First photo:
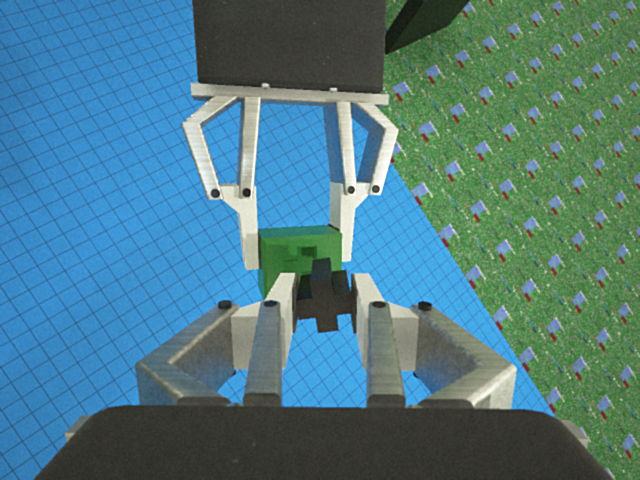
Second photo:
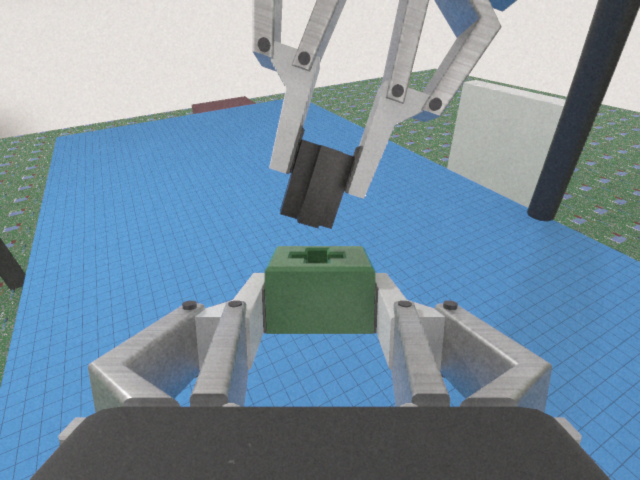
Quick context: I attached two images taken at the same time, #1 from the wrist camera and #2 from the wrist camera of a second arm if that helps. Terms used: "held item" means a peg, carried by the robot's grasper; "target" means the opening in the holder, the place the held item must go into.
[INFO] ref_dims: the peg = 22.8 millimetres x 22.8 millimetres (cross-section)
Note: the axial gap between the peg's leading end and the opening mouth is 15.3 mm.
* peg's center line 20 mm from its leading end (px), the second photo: (319, 175)
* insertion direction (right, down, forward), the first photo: [-0.29, -0.21, 0.93]

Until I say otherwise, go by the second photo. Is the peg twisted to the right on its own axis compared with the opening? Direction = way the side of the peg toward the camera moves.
yes

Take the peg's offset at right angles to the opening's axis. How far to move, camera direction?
2.1 mm toward the camera.

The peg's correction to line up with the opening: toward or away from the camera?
Toward
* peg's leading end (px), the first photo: (324, 280)
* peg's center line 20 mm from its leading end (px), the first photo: (324, 296)
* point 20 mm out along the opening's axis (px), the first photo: (317, 281)

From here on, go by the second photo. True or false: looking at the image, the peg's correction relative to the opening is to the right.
True
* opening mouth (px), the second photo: (317, 255)
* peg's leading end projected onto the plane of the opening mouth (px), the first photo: (316, 271)
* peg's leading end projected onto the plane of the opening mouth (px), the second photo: (305, 253)

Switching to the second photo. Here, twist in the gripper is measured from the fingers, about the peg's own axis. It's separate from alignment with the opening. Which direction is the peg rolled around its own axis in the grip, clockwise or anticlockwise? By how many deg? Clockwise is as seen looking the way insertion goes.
8° anticlockwise
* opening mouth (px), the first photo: (306, 268)
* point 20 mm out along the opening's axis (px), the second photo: (317, 209)

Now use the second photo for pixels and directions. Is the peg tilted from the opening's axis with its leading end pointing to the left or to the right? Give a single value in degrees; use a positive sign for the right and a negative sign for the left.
-18

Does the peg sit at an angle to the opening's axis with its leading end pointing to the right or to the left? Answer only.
left
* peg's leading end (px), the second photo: (305, 219)
